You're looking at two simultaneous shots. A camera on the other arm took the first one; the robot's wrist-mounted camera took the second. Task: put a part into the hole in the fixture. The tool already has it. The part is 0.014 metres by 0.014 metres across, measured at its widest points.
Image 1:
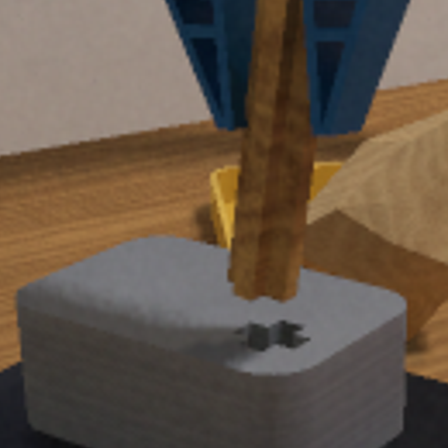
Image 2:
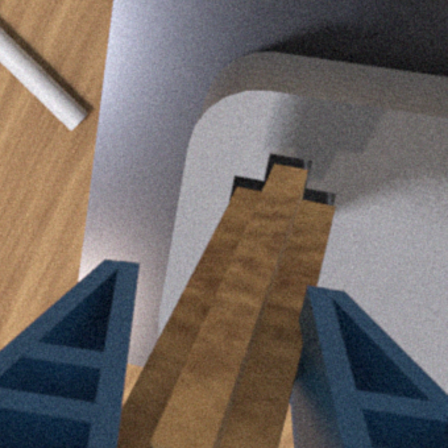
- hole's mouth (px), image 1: (271, 335)
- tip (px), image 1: (261, 290)
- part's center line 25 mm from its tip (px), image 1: (275, 174)
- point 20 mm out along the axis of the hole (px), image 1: (270, 245)
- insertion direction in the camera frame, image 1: [-0.04, 0.88, 0.48]
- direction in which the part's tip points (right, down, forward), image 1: [-0.17, 0.86, 0.48]
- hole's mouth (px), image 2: (280, 203)
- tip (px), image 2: (283, 209)
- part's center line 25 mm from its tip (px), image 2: (253, 290)
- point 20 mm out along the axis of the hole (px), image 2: (278, 254)
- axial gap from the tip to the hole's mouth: 11 mm
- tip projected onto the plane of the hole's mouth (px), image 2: (284, 183)
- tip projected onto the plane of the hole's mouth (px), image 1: (262, 341)

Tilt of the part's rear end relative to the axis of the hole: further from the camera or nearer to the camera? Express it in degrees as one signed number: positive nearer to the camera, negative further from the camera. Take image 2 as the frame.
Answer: -2

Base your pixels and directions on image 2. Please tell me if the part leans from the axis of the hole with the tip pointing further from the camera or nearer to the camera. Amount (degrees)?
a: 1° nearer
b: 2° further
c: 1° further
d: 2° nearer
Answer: d

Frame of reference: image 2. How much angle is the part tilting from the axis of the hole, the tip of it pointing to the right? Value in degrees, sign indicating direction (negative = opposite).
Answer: 7

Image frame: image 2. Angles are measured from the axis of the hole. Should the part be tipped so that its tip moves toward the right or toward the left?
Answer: Its tip should move toward the left.

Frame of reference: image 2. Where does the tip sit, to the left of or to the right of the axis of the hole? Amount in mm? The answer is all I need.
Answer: 0 mm

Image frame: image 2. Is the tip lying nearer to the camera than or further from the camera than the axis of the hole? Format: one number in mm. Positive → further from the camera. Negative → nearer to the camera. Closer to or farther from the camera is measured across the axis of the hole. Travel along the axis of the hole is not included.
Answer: -3

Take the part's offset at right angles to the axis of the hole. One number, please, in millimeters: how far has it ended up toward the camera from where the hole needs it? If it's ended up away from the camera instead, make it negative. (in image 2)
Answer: +3 mm
